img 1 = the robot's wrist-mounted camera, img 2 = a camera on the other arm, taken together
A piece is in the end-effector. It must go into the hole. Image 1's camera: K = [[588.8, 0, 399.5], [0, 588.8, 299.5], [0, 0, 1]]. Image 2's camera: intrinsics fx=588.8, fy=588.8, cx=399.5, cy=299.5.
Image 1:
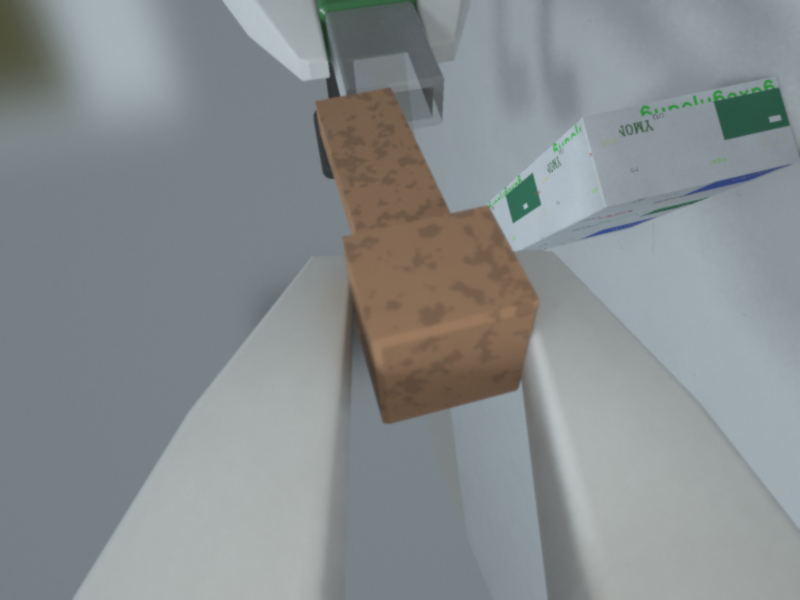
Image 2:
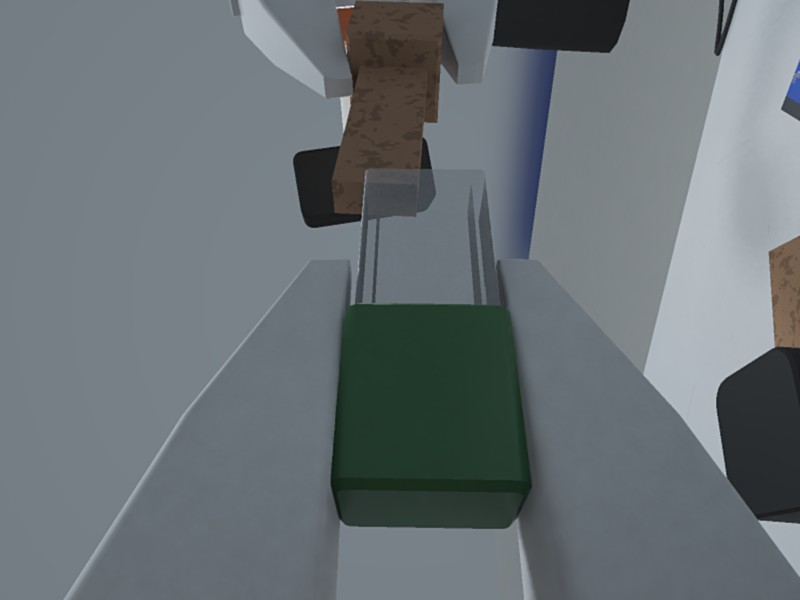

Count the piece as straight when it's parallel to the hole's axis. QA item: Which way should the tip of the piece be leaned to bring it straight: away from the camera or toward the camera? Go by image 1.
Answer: The tip should be leaned 3.8° toward the camera.
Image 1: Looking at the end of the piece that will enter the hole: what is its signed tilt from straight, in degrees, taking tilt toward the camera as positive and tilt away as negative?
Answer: -3.8°
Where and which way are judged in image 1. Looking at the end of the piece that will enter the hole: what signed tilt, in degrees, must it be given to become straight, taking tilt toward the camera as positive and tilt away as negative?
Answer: 3.8°
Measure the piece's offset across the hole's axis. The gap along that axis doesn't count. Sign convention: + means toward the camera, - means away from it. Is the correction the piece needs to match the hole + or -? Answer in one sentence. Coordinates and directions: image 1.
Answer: The correction is -.
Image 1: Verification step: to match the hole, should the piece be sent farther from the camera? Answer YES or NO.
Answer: YES
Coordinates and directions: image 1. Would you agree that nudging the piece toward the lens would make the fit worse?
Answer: Yes
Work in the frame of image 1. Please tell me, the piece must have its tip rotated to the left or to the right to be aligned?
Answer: To the right.
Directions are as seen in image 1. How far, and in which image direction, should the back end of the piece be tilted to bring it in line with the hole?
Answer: 3.9° to the left
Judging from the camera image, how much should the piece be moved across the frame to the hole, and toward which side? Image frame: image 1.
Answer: 10 mm toward the right
